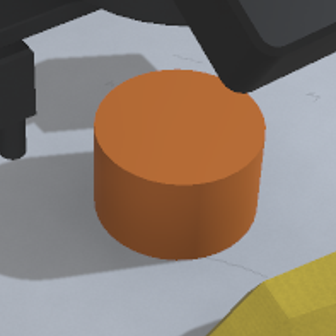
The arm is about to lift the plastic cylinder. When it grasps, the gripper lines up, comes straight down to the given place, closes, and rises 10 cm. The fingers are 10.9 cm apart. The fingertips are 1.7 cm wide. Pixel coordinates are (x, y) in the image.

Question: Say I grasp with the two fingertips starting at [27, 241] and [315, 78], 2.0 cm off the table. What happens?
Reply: It's held firmly, and lifts cleanly.
